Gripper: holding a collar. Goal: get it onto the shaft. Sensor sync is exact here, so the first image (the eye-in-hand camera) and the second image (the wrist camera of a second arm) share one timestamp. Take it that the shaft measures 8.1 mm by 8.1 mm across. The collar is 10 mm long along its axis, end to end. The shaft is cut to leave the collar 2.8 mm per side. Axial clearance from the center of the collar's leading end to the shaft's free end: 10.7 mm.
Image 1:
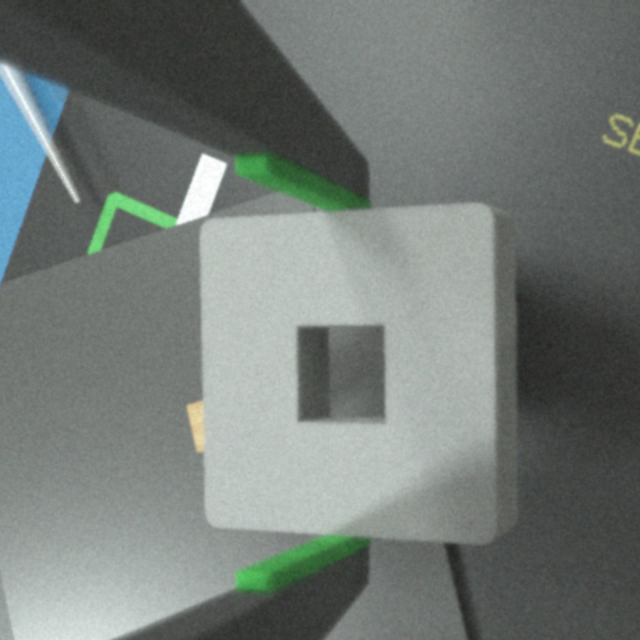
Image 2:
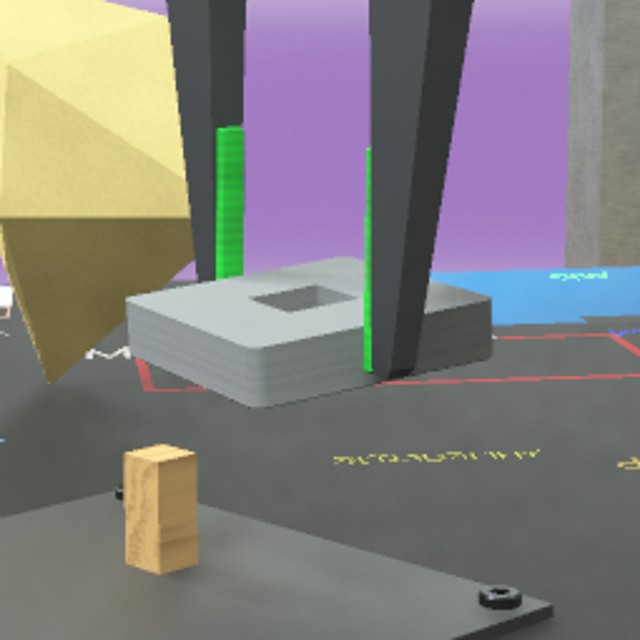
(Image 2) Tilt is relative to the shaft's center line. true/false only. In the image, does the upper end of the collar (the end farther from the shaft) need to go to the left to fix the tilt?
false
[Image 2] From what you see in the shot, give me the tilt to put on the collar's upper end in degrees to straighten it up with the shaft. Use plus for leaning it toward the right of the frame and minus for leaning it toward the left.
3°
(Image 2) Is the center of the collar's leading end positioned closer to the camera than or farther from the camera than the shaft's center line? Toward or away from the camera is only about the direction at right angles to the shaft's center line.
farther
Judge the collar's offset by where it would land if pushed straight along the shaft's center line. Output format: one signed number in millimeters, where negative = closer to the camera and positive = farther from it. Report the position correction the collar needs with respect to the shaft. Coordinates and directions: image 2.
-23.0
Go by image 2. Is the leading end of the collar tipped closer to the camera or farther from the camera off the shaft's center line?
farther
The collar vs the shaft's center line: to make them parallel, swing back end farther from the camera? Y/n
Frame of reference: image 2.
yes
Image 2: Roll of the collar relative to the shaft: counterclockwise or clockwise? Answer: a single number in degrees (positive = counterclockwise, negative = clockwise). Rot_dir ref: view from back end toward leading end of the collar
-14
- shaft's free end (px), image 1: [213, 423]
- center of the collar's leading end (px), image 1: [370, 371]
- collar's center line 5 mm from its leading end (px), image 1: [355, 372]
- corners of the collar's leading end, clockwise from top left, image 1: [236, 226], [515, 210], [518, 531], [241, 515]
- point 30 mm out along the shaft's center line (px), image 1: [104, 434]
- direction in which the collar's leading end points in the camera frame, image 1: [0.35, -0.04, 0.93]
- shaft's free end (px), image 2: [159, 453]
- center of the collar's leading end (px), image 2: [306, 355]
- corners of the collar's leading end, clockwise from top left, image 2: [125, 354], [348, 308], [499, 357], [256, 411]
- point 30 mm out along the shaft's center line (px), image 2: [156, 264]
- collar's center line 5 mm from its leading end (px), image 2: [304, 326]
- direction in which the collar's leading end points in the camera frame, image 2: [0.08, 0.96, 0.26]
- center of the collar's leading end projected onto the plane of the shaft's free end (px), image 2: [306, 418]
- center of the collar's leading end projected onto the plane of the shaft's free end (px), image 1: [394, 371]
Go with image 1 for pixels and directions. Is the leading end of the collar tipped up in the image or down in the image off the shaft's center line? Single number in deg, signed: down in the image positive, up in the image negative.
-1
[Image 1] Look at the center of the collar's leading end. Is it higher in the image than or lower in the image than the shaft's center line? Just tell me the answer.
higher
